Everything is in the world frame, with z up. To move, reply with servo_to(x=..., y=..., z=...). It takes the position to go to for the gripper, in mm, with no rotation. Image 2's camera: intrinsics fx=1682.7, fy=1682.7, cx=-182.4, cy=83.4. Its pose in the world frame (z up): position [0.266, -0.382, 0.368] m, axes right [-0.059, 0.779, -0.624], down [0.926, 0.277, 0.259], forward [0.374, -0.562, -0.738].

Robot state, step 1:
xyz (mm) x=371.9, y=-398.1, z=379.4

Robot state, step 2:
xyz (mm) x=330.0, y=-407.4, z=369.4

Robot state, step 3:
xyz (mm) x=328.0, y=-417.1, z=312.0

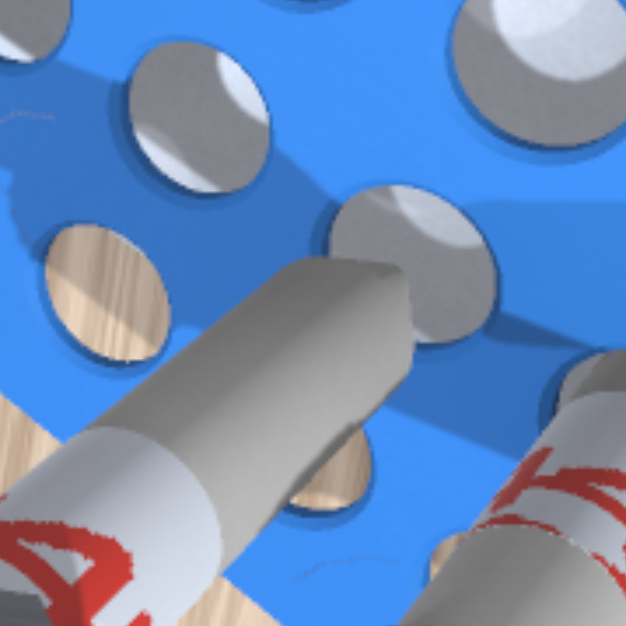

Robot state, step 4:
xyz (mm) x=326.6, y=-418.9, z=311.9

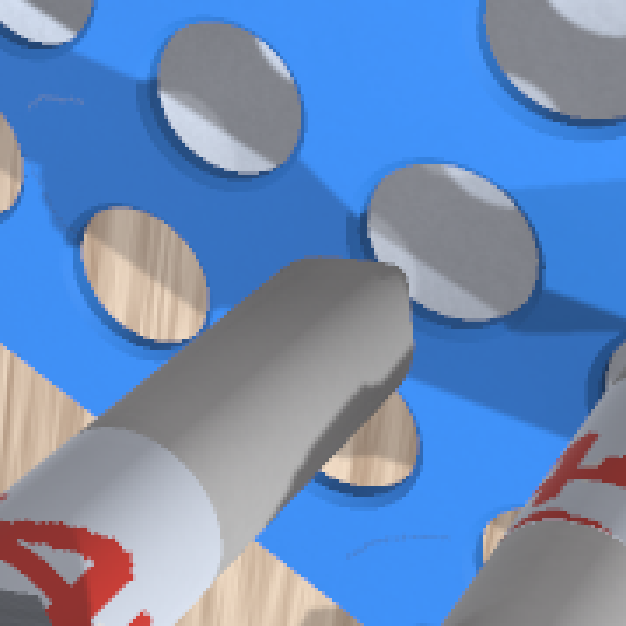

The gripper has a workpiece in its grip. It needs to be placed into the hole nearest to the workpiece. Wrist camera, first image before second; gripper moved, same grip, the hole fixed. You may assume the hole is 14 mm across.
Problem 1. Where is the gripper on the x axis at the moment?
326.6 mm
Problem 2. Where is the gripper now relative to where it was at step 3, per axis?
x=-1.4, y=-1.8, z=-0.1
